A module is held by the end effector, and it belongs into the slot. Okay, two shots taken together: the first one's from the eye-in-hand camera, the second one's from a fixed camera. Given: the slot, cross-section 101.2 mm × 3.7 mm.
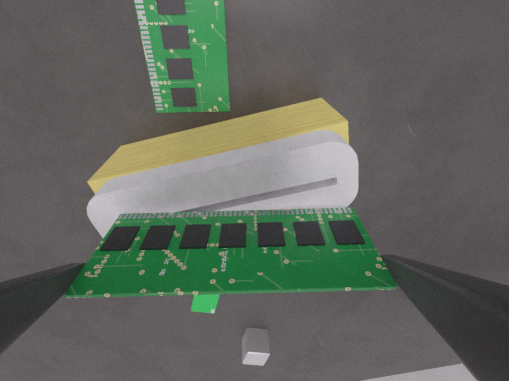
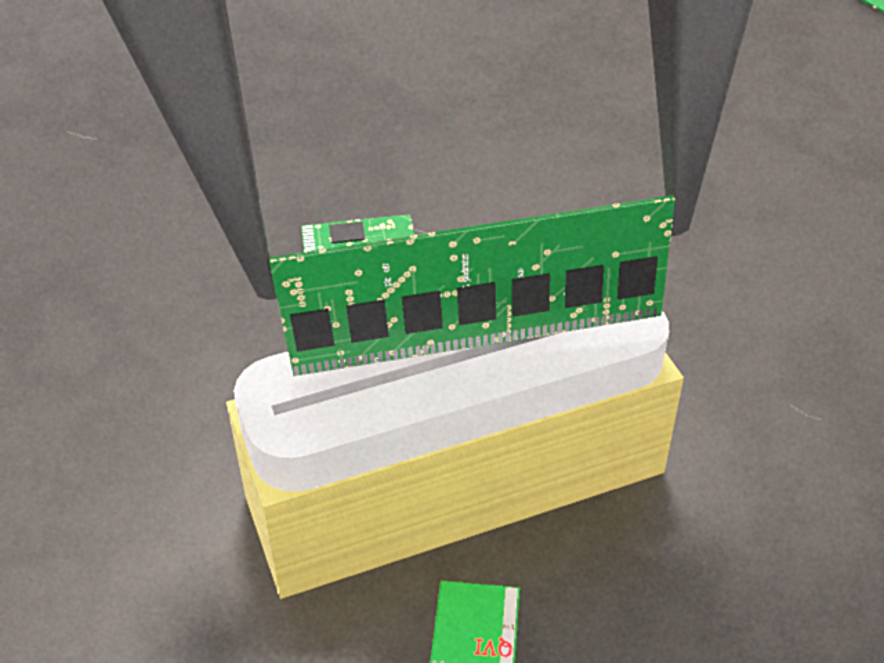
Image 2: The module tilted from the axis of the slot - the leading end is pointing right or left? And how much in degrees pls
right, 3 degrees
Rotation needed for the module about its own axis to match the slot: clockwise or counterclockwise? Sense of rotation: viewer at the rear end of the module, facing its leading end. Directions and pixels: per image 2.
counterclockwise
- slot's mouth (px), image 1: (222, 205)
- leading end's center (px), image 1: (236, 211)
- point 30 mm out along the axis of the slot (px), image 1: (218, 256)
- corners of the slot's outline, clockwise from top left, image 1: (114, 225), (335, 177), (335, 184), (118, 231)
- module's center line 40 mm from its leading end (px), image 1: (230, 291)
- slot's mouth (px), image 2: (456, 357)
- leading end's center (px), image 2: (479, 344)
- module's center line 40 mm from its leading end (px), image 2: (474, 228)
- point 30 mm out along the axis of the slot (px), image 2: (456, 274)
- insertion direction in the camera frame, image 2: [0.01, 0.71, 0.71]
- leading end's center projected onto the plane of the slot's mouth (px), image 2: (479, 356)
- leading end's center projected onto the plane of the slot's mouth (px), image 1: (236, 205)
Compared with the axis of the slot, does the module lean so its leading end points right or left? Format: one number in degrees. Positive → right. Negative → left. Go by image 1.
3
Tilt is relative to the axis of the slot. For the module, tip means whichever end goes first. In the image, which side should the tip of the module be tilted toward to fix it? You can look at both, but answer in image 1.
Left
